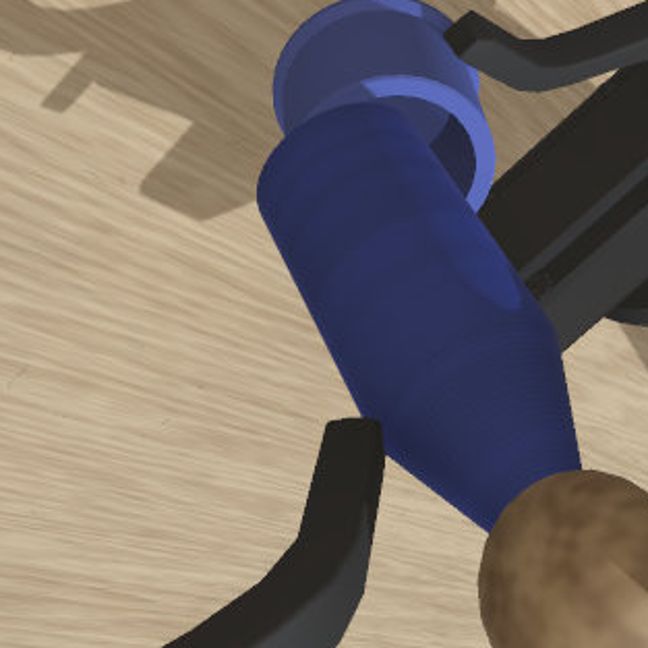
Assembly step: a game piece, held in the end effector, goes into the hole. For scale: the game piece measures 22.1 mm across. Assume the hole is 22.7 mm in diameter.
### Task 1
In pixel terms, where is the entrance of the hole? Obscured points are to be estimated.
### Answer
[392, 170]
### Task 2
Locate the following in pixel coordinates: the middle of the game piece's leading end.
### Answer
[339, 170]
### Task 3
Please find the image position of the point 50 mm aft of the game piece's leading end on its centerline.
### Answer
[528, 489]
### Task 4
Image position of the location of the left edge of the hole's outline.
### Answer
[307, 185]
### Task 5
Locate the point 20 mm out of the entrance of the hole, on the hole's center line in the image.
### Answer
[409, 256]
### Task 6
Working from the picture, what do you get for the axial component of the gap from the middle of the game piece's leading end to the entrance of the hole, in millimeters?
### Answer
6 mm
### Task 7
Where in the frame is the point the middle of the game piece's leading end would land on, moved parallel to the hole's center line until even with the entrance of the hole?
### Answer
[337, 147]
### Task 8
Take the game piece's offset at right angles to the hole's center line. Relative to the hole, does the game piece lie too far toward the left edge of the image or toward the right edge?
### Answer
It lies too far toward the left edge.
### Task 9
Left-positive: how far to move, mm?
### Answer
-7 mm
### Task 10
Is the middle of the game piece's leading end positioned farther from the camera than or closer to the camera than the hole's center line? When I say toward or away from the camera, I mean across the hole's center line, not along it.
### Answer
closer
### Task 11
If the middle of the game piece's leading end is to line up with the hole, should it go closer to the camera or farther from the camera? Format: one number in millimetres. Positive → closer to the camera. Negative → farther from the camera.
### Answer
-5
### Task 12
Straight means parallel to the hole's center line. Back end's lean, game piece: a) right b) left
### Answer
a
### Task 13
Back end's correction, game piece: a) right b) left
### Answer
b
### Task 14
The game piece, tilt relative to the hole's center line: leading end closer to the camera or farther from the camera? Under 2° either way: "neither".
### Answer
closer
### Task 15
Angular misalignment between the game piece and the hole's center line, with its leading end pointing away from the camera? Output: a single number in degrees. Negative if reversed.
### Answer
-14
